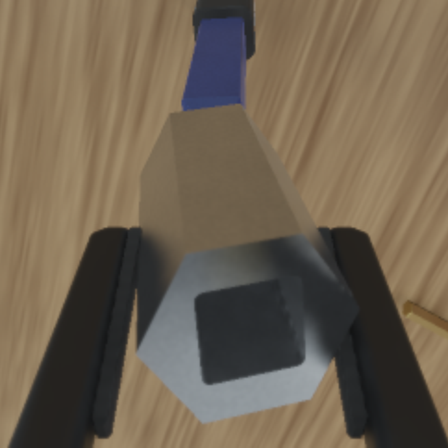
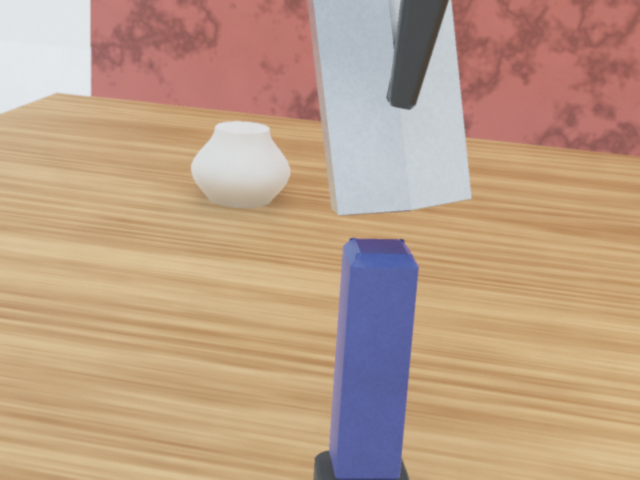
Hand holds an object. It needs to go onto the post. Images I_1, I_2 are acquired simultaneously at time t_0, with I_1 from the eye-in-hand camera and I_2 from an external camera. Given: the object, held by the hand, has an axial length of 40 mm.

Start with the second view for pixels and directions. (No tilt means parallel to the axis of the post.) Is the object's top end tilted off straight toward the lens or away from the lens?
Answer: Away from the lens, 11 degrees.
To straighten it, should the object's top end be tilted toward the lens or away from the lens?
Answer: Toward the lens, 11 degrees.
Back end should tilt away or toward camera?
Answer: toward
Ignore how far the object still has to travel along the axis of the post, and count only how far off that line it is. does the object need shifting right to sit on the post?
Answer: no
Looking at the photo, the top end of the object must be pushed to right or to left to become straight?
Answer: right
